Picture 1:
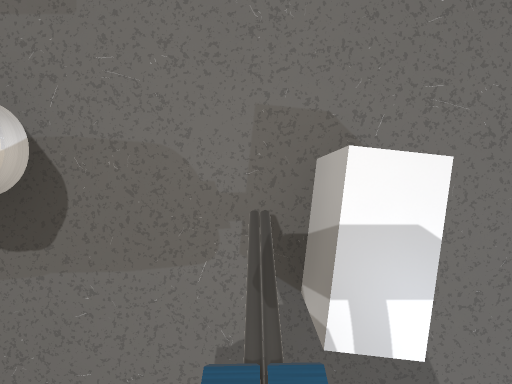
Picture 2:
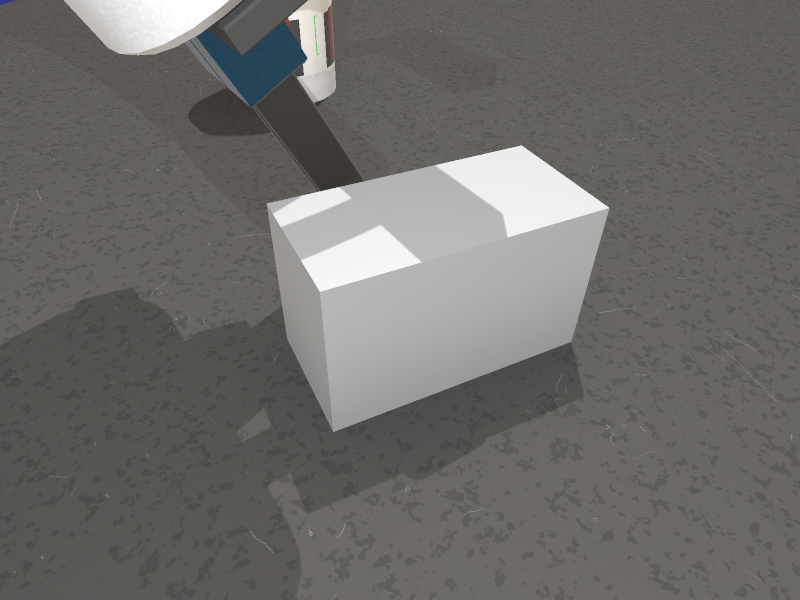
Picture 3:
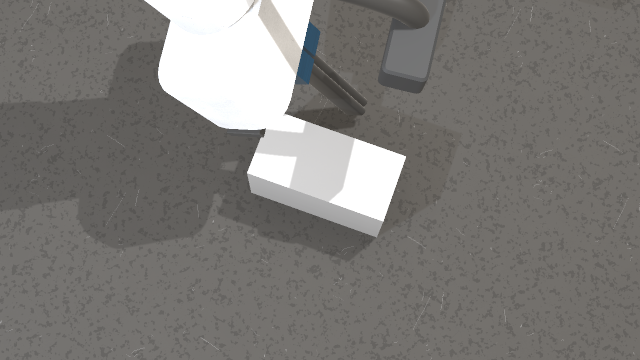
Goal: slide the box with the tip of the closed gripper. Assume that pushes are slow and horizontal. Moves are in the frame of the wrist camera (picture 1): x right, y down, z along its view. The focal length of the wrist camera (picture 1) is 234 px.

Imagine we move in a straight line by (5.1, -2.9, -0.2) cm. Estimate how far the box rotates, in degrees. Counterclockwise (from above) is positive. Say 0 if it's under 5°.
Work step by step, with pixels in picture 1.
The push goes from (259, 219) to (343, 172).
In picture 1, it goes mostly right.
The center of mass is at (359, 239). Projected to the push's height, it's at (349, 233).
The push's line passes above the center of mass.
Pushing right, above the center of mass, turns it clockwise.
Answer: -17
